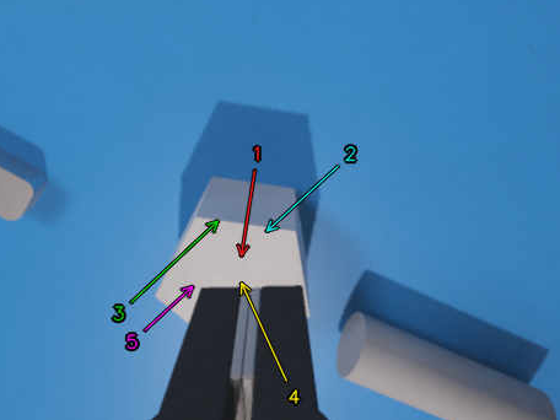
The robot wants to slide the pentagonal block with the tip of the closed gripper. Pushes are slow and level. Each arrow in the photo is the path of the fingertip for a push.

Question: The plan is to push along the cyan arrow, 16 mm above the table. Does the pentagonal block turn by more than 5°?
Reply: No
